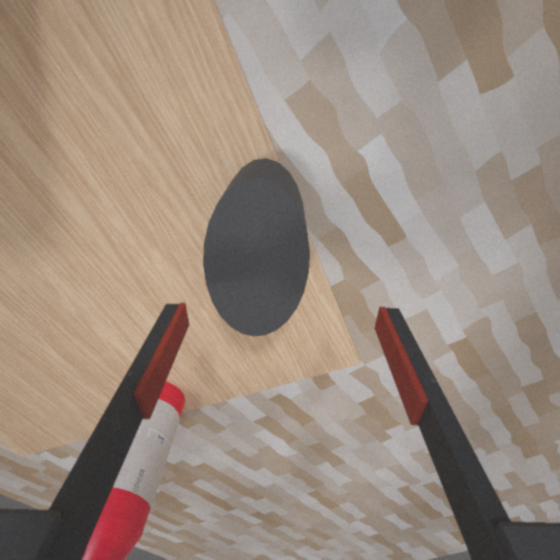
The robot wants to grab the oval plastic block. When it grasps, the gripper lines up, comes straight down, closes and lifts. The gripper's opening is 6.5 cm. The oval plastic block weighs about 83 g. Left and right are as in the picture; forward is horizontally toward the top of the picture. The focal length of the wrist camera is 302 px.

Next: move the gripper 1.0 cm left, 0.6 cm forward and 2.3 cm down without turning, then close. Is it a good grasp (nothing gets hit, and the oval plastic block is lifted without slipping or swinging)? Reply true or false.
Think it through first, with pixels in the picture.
Open fingertips: [176, 266] and [338, 269]
Their height above the table: 3.9 cm
Way in: clear.
Between the pads: nothing. They close 0.2 cm short of it.
Answer: false

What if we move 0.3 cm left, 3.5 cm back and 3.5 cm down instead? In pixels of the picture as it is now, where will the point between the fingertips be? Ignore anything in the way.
[277, 326]

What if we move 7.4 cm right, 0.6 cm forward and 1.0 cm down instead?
[488, 287]

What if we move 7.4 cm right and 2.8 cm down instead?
[458, 275]

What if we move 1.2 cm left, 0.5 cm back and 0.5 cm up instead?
[246, 334]
